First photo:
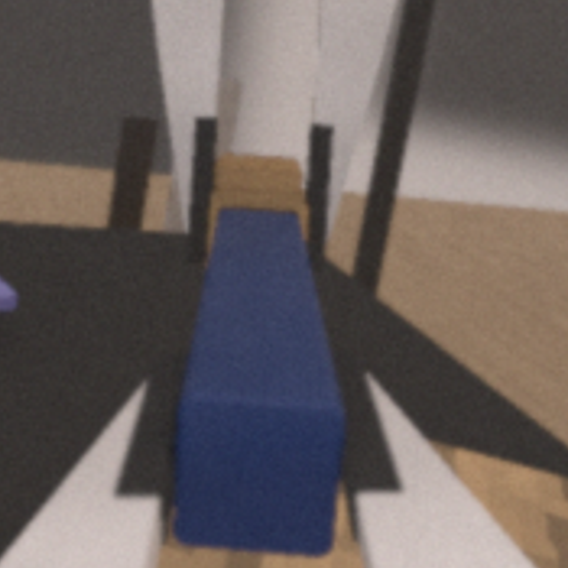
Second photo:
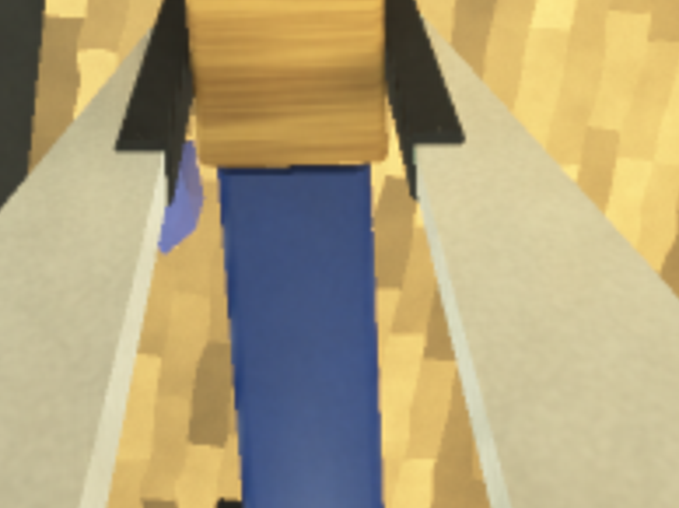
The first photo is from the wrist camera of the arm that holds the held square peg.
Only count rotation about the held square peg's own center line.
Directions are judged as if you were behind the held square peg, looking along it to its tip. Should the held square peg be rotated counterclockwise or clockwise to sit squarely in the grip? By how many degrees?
Counterclockwise, 6°

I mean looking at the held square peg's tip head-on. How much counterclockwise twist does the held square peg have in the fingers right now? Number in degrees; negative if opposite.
6
